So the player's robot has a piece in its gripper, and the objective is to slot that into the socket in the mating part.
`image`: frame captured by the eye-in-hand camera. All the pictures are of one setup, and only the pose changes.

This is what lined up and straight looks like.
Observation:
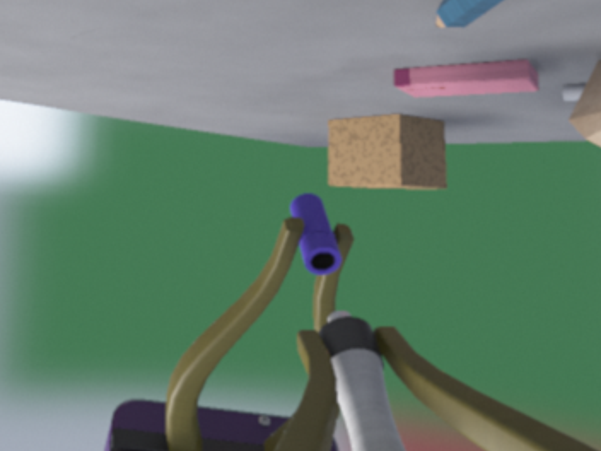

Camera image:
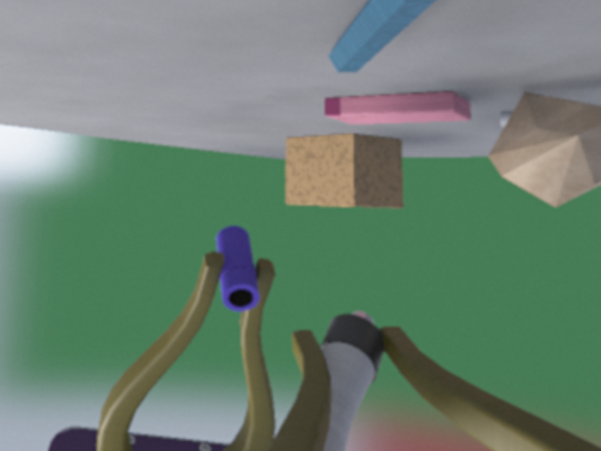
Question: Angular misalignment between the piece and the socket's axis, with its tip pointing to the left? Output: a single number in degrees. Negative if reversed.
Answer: -28

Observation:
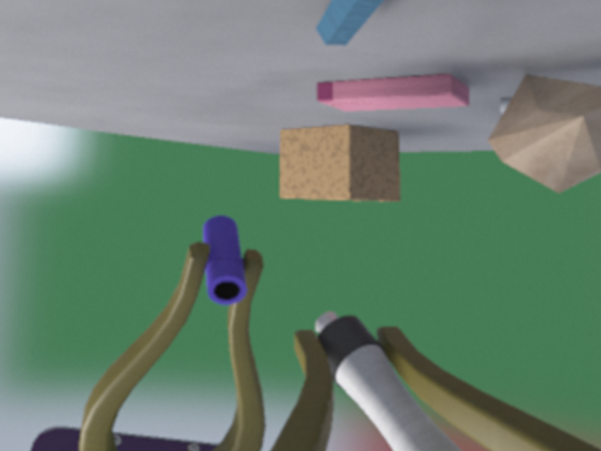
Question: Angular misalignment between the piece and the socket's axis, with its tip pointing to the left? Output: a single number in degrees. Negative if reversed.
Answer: 20

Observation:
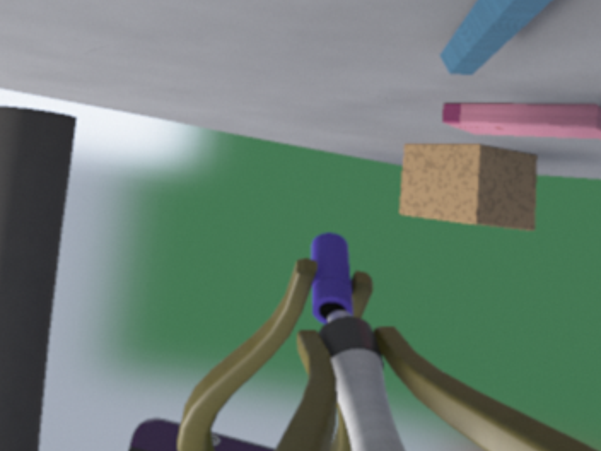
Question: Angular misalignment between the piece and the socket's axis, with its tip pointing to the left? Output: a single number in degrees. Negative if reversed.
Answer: 11

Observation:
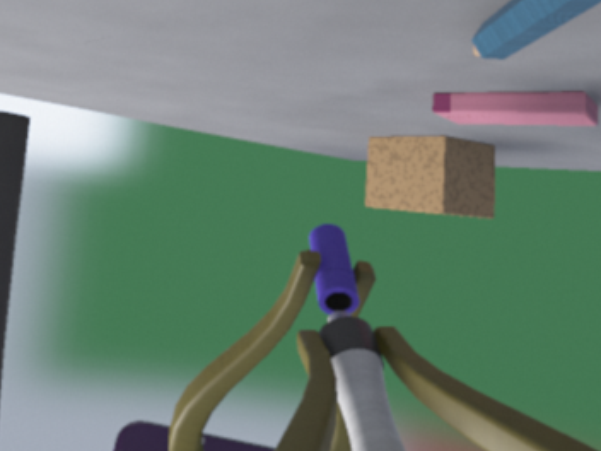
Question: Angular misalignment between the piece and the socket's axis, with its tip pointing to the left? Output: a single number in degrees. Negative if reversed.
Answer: 5

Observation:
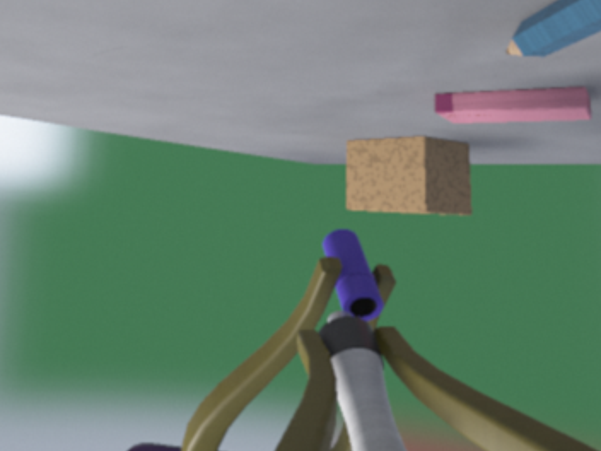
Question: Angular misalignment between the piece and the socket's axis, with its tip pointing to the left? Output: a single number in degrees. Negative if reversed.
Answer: 0
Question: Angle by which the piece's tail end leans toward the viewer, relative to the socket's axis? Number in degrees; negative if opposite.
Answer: 0

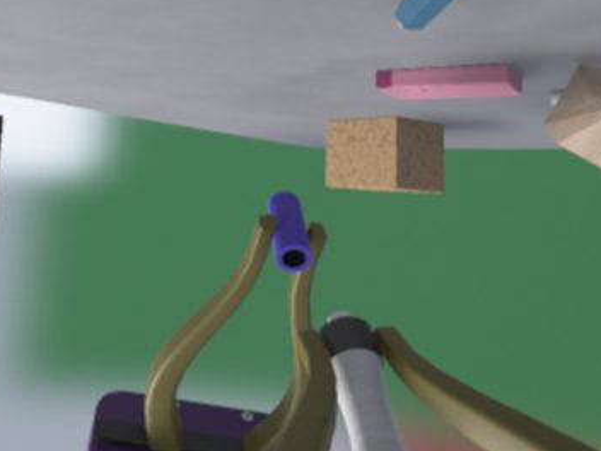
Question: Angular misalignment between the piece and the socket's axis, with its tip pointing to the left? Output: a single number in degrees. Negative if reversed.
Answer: 2

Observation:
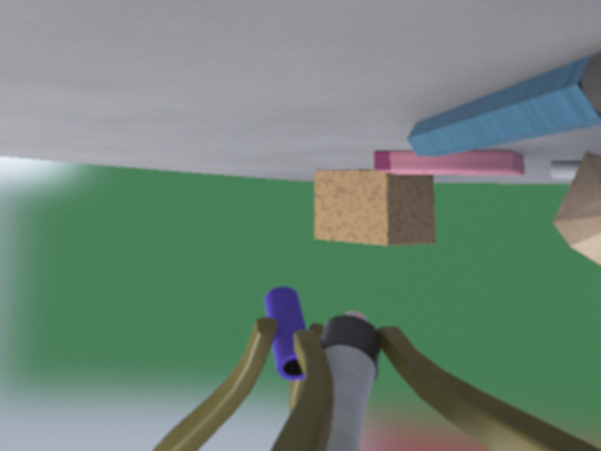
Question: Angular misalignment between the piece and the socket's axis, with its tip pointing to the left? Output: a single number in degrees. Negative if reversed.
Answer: -20
